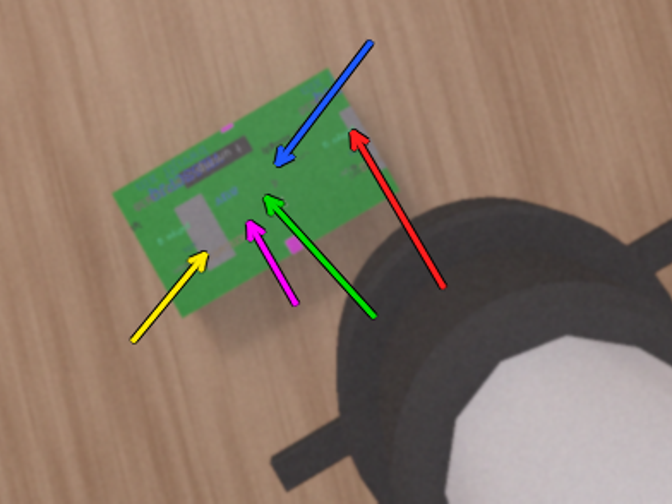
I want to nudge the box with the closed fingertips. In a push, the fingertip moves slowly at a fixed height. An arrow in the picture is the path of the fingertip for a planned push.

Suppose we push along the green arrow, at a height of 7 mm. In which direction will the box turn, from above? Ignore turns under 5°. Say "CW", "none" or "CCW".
none
